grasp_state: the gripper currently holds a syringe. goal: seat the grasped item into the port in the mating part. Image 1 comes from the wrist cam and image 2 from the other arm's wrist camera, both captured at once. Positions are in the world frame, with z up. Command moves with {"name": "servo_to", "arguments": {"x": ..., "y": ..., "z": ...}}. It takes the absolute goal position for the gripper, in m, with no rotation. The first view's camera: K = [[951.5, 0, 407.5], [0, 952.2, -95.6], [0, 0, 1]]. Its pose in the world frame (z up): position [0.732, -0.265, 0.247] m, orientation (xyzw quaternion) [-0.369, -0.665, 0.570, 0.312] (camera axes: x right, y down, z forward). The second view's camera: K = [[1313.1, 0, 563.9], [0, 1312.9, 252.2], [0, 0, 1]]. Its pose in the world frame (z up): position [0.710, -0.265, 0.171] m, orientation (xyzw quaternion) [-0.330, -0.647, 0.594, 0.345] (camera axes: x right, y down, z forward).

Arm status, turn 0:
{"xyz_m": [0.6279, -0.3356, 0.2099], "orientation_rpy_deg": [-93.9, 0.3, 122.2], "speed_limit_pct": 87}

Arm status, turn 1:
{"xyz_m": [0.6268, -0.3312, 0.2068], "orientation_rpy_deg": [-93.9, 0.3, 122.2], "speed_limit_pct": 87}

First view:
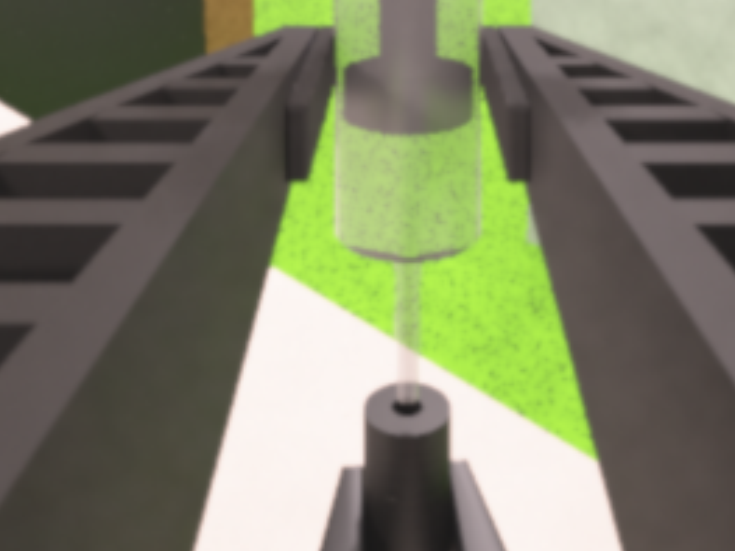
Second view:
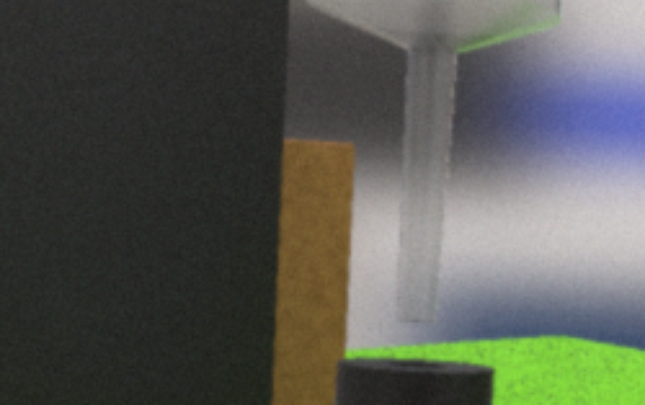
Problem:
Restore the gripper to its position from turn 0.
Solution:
{"name": "servo_to", "arguments": {"x": 0.6279, "y": -0.3356, "z": 0.2099}}
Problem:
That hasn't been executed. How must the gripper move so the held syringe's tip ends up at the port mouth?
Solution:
{"name": "servo_to", "arguments": {"x": 0.6244, "y": -0.3329, "z": 0.2030}}
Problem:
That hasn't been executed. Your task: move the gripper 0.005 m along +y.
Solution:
{"name": "servo_to", "arguments": {"x": 0.6268, "y": -0.3262, "z": 0.2068}}
